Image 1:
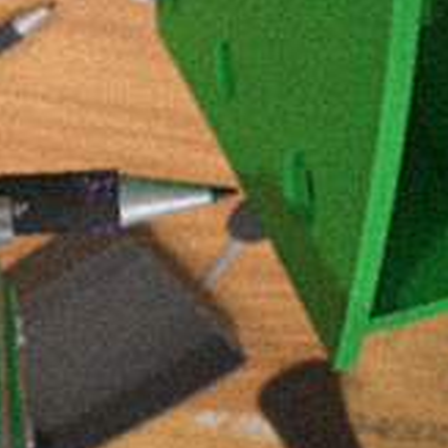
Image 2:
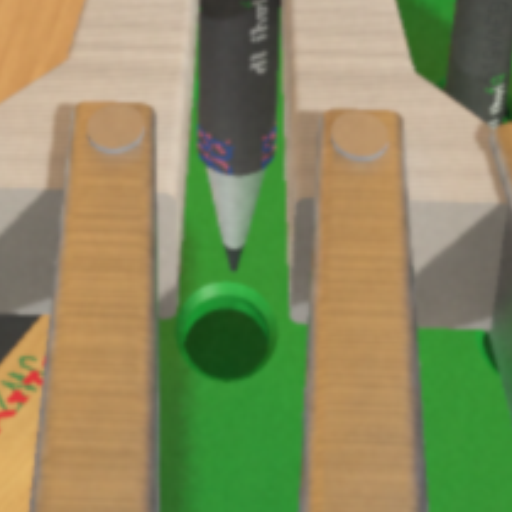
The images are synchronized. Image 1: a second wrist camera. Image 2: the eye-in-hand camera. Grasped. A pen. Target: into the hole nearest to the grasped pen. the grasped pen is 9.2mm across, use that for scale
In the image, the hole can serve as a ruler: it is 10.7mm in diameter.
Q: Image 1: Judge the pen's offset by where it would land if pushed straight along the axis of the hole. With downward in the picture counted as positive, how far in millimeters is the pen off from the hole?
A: -1 mm
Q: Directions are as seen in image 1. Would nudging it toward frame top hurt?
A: Yes
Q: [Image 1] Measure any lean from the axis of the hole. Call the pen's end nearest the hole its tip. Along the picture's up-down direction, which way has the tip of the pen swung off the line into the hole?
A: Downward
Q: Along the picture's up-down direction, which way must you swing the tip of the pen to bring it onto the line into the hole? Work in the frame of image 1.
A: Upward
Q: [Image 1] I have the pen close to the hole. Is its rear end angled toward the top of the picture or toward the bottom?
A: Top
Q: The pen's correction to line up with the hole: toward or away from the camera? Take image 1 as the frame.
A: Toward
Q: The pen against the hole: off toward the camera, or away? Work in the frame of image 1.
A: away
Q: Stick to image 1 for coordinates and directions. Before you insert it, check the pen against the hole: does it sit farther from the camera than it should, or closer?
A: Farther
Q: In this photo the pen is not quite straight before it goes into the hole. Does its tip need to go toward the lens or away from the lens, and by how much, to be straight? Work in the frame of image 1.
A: Away from the lens, 6°
